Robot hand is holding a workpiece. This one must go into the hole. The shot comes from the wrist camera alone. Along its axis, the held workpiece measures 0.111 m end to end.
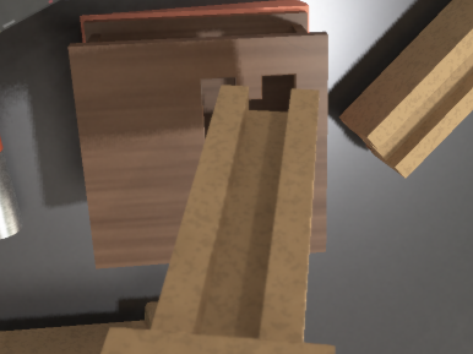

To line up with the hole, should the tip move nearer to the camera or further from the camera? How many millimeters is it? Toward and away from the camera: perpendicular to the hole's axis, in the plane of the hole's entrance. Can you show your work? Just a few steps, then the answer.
Tip at [269, 128], hole at [250, 121]
Gap along the axis ≈ 26.2 mm
Pushed straight in, it lands at [258, 98]
Its miss has a component of 19.7 px nearer to the camera
Scale that way ≈ 3.45 px/mm
Offset = 19.7 / 3.45 = 5.7 mm
Final answer: Further, 5.7 mm
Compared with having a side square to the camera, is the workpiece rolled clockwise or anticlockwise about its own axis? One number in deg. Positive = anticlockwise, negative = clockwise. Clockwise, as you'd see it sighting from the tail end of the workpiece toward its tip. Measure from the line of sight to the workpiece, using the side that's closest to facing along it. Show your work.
Across its tip, its midline runs from [222, 126] to [317, 131]
Square to the camera, that would run from [222, 121] to [316, 136]
So it's rolled about 7° anticlockwise
Final answer: +7
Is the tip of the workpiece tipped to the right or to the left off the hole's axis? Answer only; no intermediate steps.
Right
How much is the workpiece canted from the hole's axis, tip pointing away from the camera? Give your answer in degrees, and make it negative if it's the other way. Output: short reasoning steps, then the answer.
Tip at [269, 128]
50 mm back along its center line: [245, 275]
If it were straight, that would be at [303, 219]
The difference has a component of 42.0 px further from the camera
At about 4.86 px/mm, that's 42.0 / 4.86 = 8.6 mm
Its tail end leans asin(8.6 / 50) = 10° that way, so its tip points nearer to the camera
Final answer: -10
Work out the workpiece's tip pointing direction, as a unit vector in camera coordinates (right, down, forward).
[0.10, -0.59, 0.80]
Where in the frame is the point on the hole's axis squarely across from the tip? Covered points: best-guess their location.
[260, 155]
